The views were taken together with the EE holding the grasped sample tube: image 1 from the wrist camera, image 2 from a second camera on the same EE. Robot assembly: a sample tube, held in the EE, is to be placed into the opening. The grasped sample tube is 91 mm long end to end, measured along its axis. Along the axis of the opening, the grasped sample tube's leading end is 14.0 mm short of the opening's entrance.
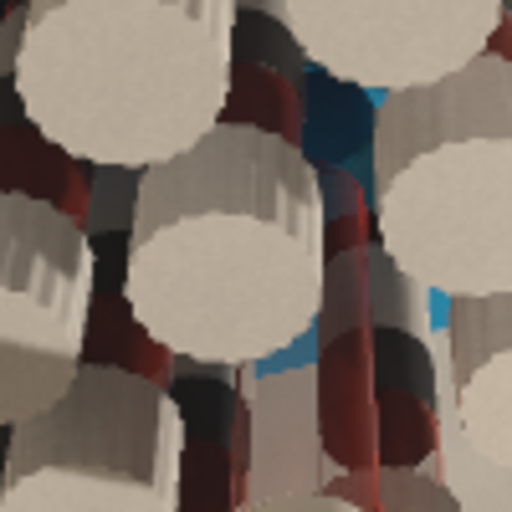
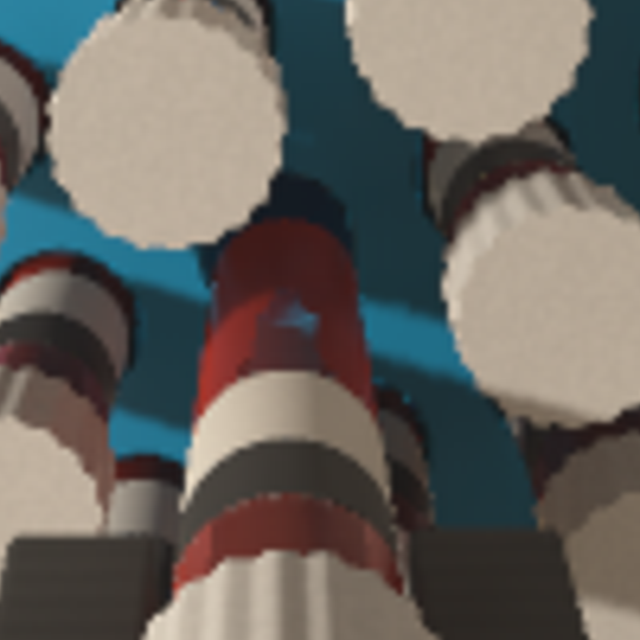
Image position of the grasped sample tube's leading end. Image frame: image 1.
[304, 200]

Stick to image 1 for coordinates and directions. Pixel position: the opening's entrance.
[310, 122]

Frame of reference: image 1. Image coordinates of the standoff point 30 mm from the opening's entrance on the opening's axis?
[311, 304]

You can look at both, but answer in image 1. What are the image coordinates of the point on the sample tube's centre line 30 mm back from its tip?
[305, 412]

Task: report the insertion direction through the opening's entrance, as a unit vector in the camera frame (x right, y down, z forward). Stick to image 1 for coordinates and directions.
[0.00, -0.49, 0.87]

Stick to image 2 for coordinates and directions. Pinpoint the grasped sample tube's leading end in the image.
[284, 287]

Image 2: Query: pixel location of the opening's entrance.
[277, 249]

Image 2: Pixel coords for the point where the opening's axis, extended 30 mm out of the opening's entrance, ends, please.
[277, 339]

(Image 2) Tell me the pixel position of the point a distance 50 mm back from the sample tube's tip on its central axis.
[287, 490]

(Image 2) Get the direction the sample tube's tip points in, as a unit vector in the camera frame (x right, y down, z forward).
[-0.02, -0.30, 0.96]

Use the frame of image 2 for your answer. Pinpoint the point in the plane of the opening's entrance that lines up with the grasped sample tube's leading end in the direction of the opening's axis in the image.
[284, 249]

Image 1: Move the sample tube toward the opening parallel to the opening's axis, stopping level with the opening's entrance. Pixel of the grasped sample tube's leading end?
[304, 122]
